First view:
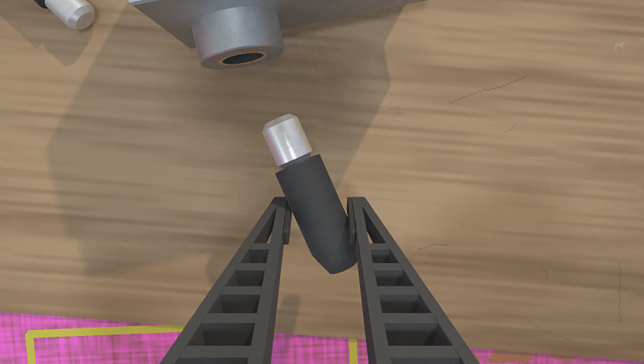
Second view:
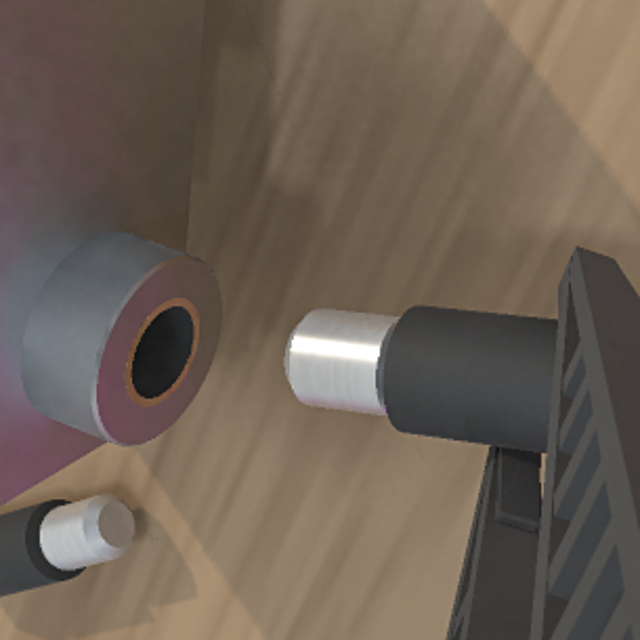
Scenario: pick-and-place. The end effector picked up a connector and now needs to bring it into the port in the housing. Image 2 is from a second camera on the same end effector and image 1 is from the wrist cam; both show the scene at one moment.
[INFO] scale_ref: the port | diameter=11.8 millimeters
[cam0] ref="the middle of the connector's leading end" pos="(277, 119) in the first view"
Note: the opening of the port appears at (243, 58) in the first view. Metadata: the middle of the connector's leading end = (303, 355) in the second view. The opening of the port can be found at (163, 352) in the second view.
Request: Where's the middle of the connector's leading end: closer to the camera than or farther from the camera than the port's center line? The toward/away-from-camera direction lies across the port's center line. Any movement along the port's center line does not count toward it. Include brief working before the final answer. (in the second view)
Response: The second view: tip at (303, 355), port at (163, 352)
The first view: tip at (277, 119), port at (243, 58)
Let g be the gap along the axis, d the offset away from the second view's camera, and s the offset downward in the second view
s ≈ -5.3 mm
In the second view it looks 14.3 mm out along the axis: 0.85 g + 0.52 d + 0.01 s = 14.3
In the first view it looks 6.1 mm across the axis (right is positive): -0.41 d - 0.91 s = 6.1
Solving: g = 18.8 mm, d = -3.1 mm
Answer: Closer
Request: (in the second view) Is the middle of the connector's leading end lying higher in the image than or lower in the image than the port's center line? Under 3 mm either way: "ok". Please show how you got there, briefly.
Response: Tip at (303, 355), port at (163, 352)
Gap along the axis ≈ 18.6 mm
Pushed straight in, it lands at (168, 306)
Its miss has a component of 45.2 px up in the image
Scale that way ≈ 8.46 px/mm
Offset = 45.2 / 8.46 = 5.3 mm
Answer: Higher
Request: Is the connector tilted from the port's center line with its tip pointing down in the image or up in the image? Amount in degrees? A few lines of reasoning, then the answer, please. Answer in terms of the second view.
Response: Tip at (303, 355)
20 mm back along its center line: (462, 375)
If it were straight, that would be at (459, 412)
The difference has a component of 35.5 px up in the image
At about 9.18 px/mm, that's 35.5 / 9.18 = 3.9 mm
Its tail end leans asin(3.9 / 20) = 11° that way, so its tip points down in the image
Answer: Down, 11 degrees
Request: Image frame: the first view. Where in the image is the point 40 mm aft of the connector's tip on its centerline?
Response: (333, 244)
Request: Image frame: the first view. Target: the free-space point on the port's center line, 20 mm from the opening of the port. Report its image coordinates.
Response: (257, 128)
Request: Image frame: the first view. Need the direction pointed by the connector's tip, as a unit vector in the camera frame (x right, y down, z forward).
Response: [-0.40, -0.91, -0.09]
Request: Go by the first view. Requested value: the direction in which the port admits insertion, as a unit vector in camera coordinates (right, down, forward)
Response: [-0.19, -0.98, -0.08]
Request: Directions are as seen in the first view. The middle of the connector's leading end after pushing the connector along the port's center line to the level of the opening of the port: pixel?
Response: (264, 54)
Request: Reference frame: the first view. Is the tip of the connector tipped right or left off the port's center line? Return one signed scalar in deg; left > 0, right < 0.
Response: 13
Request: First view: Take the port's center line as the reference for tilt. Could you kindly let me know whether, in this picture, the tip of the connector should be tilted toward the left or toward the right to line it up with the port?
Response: The tip should be tilted toward the right.
